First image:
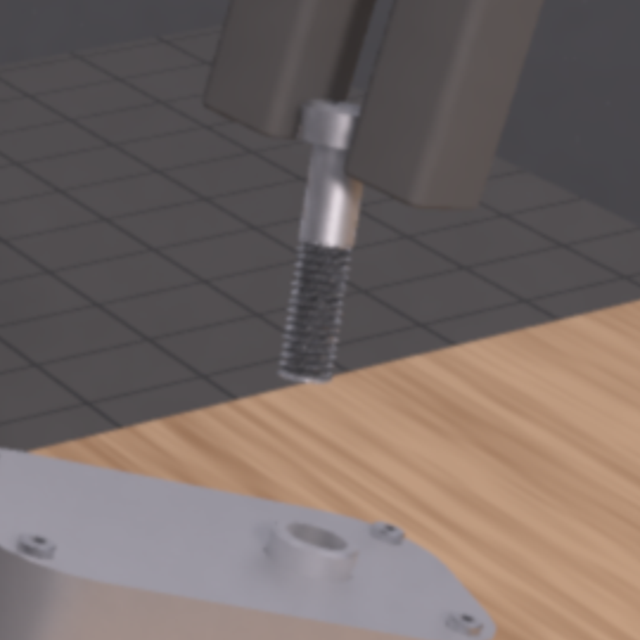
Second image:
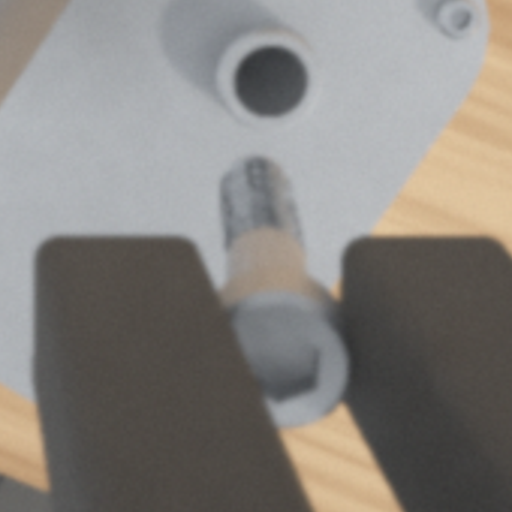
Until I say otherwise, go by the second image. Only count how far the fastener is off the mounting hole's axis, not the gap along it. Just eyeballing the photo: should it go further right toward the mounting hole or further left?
It should go further right.
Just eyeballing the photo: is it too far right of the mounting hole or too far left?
It's too far left.
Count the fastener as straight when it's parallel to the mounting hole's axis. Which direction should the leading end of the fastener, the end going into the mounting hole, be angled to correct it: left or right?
left
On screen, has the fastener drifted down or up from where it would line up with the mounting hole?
Down
